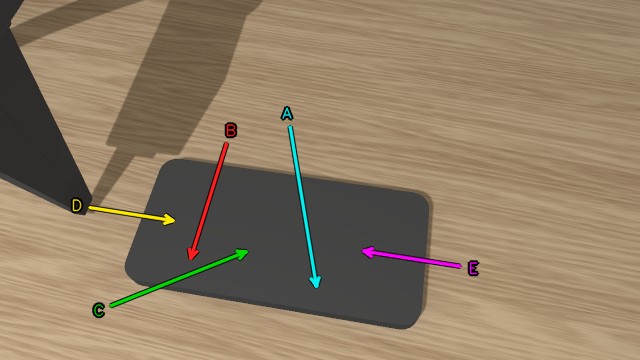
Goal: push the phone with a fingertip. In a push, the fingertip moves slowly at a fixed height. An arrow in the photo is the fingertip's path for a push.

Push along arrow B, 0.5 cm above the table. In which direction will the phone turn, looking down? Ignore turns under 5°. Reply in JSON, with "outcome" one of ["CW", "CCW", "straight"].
{"outcome": "CCW"}

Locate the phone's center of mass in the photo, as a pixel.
(281, 237)
